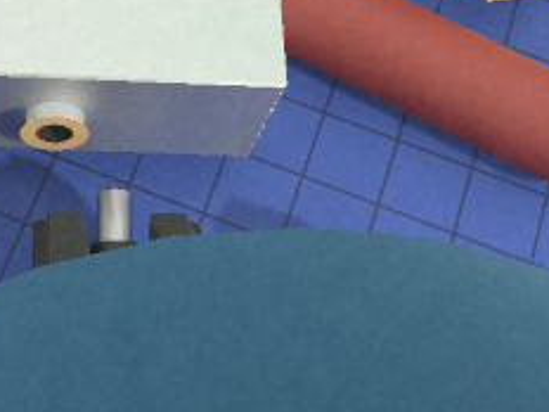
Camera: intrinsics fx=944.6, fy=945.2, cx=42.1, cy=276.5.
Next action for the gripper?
Swing the held connector's rear end 4° away from the viewer, pivoting on its leading end. Shift the held connector 9 mm to the left and 11 mm toward the viewer. Then push it straight in.
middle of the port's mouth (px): (54, 133)
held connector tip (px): (113, 192)
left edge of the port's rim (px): (35, 133)
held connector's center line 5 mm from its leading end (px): (114, 220)
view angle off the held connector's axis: 61°
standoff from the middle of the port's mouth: 5 mm
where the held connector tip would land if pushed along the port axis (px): (113, 166)
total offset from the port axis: 15 mm
